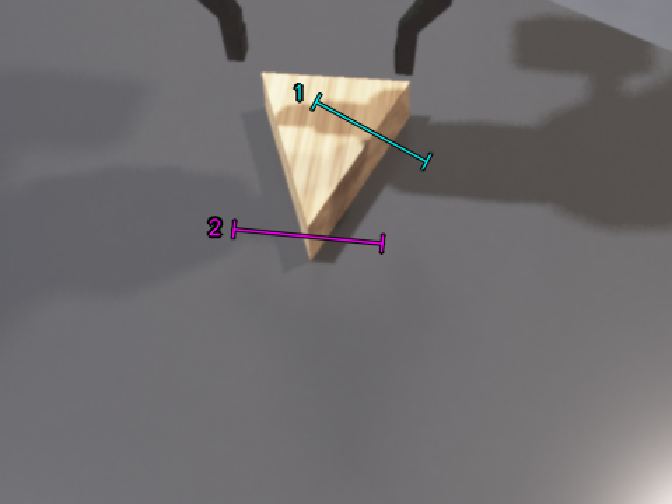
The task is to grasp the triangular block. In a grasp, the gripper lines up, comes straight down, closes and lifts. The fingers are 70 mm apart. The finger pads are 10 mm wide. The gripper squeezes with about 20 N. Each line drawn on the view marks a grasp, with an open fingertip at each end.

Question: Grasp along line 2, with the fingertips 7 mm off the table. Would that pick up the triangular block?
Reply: Yes
